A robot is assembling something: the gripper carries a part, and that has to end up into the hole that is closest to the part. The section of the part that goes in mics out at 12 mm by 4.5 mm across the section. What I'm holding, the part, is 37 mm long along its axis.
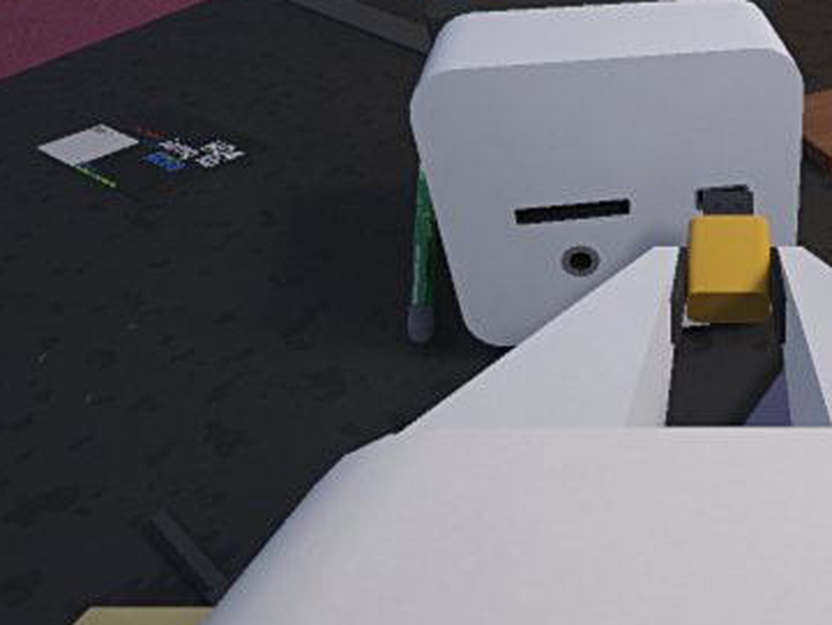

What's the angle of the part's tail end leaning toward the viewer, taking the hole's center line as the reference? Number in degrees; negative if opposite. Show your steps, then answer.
Leading end at (728, 198)
30 mm back along its center line: (728, 285)
If it were straight, that would be at (751, 270)
The difference has a component of 8.7 px away from the viewer
At about 3.68 px/mm, that's 8.7 / 3.68 = 2.4 mm
Its tail end leans asin(2.4 / 30) = 5° that way, so its leading end points toward the viewer
Final answer: -5
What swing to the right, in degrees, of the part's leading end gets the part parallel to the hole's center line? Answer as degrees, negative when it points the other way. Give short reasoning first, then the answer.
Leading end at (728, 198)
30 mm back along its center line: (728, 285)
If it were straight, that would be at (751, 270)
The difference has a component of 27.0 px to the left
At about 4.68 px/mm, that's 27.0 / 4.68 = 5.8 mm
Its tail end leans asin(5.8 / 30) = 11° that way, so its leading end points to the right
Final answer: -11
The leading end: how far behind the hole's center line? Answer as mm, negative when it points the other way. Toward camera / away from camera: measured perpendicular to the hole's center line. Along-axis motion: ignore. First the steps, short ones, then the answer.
Leading end at (728, 198), hole at (721, 197)
Gap along the axis ≈ 13.2 mm
Pushed straight in, it lands at (719, 172)
Its miss has a component of 24.8 px toward the viewer
Scale that way ≈ 3.28 px/mm
Offset = 24.8 / 3.28 = 7.6 mm
Final answer: -7.6
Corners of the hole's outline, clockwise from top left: (698, 191), (744, 187), (744, 203), (699, 207)
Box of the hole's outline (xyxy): [698, 187, 744, 207]
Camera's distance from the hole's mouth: 20.3 cm
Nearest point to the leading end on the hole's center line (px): (730, 224)
